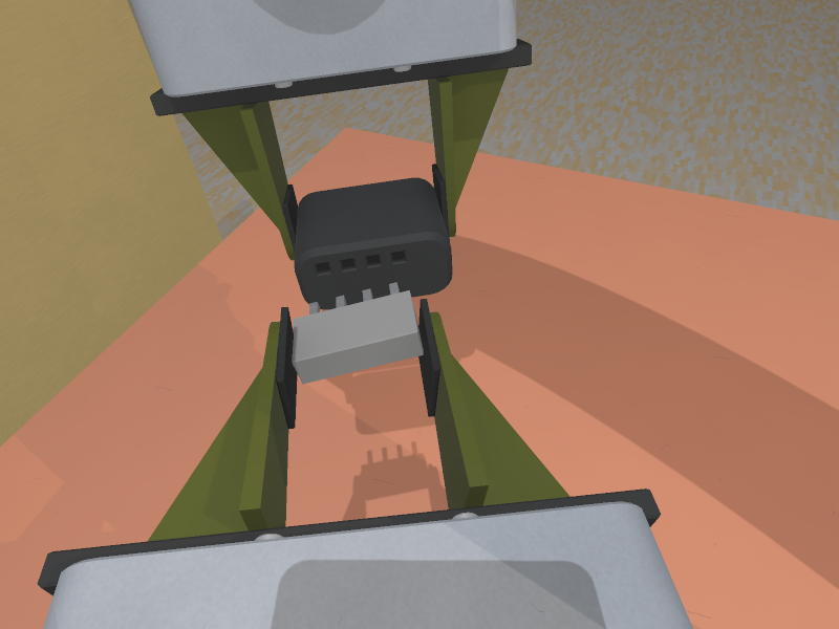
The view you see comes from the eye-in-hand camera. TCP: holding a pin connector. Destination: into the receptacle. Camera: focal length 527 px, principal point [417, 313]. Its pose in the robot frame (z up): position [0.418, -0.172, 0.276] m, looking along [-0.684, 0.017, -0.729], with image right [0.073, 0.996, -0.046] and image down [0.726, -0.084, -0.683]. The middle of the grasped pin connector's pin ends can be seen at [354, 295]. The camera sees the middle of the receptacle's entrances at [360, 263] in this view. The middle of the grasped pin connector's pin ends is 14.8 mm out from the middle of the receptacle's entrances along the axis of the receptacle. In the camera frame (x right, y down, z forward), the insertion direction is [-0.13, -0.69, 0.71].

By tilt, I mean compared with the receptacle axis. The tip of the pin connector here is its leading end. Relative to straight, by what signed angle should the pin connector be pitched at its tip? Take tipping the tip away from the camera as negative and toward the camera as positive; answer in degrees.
+3°

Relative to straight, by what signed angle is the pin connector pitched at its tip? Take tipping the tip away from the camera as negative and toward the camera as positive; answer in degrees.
-3°

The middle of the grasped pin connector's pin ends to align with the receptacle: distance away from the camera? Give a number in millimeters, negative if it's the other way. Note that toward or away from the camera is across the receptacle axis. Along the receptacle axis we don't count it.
-0.3

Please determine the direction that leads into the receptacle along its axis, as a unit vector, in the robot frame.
[-1.00, -0.06, -0.04]

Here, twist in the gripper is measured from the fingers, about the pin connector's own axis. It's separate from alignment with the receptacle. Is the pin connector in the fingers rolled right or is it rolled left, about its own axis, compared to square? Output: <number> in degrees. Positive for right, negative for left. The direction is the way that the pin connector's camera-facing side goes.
-13

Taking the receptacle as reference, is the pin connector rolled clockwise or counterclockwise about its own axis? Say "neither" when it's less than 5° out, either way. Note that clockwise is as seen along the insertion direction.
counterclockwise

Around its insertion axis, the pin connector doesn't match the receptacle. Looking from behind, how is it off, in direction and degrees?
Counter-clockwise by 6°

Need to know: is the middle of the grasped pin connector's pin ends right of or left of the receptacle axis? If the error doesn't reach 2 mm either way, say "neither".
left

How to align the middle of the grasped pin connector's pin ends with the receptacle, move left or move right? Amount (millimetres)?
right, 2.7 mm

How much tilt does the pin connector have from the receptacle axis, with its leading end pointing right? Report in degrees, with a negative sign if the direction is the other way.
0

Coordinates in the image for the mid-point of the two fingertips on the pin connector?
[356, 328]

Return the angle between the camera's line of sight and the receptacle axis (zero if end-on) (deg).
38°

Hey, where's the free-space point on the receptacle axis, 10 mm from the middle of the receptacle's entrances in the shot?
[362, 283]

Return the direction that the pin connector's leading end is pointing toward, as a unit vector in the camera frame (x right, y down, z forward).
[-0.14, -0.64, 0.75]
